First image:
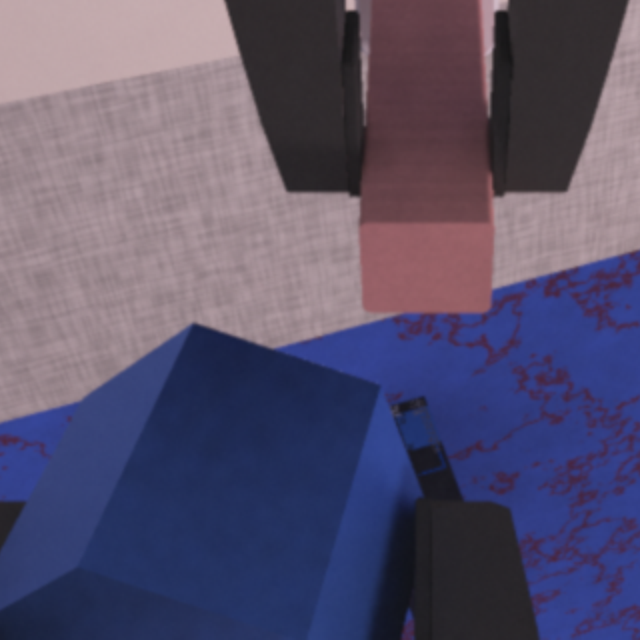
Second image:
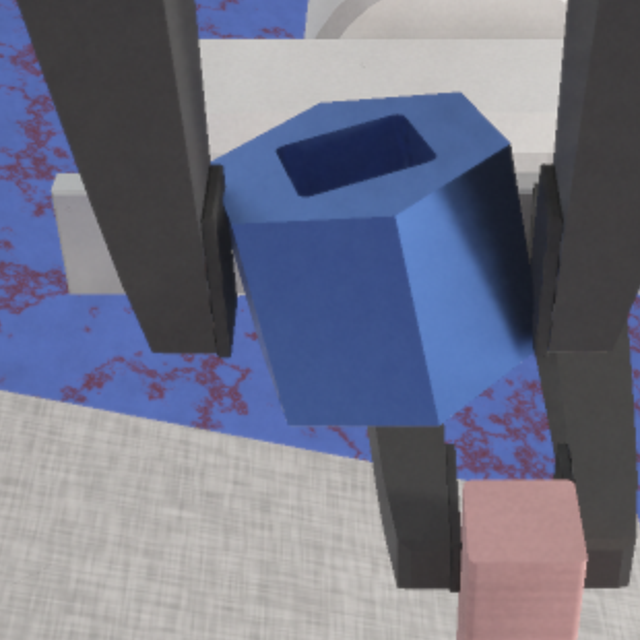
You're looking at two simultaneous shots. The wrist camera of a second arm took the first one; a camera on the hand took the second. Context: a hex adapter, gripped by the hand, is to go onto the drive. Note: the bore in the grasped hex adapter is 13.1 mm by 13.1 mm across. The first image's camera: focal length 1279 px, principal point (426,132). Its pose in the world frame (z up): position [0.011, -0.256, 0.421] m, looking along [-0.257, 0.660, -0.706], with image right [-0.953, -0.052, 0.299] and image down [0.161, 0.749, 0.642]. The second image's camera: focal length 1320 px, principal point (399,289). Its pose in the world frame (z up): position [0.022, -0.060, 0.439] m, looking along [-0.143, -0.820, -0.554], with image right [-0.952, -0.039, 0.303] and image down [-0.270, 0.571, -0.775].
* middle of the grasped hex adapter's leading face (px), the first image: (257,452)
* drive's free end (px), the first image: (426,269)
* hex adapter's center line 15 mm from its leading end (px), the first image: (197,613)
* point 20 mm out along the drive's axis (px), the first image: (426,444)
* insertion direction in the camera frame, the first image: [0.00, -0.66, 0.75]
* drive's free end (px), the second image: (523,519)
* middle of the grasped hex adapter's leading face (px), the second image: (397,350)
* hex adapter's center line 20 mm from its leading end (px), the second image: (358,173)
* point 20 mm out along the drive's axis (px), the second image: (534,377)
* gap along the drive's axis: 22 mm
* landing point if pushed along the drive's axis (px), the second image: (396,508)
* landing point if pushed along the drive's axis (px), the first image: (280,255)
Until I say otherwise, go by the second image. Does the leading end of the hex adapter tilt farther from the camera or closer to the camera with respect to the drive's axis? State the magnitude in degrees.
closer, 4 deg
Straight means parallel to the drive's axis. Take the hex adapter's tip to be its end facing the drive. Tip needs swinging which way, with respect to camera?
Away from the camera.
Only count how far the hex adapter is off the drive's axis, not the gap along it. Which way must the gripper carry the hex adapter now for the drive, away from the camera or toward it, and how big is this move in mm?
Toward the camera, 1 mm.
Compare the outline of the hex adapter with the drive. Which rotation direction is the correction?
Clockwise
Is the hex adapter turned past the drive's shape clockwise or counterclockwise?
counterclockwise
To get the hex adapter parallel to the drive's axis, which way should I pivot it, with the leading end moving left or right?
left
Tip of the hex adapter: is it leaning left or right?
Right.
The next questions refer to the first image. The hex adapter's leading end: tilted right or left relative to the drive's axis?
right
